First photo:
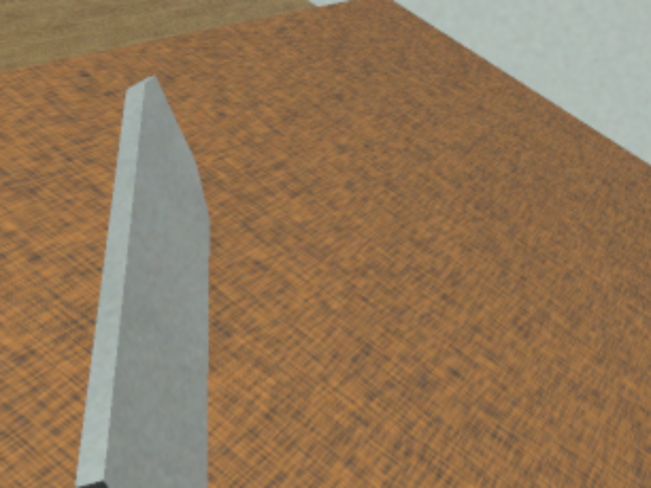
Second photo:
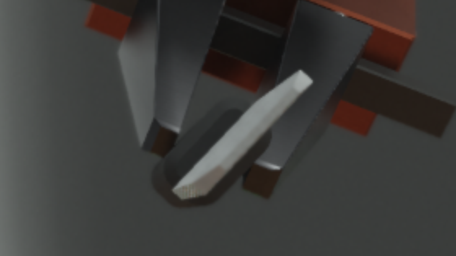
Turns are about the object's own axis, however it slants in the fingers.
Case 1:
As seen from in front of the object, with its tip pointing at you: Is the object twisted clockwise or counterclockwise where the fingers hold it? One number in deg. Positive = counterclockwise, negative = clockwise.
-21
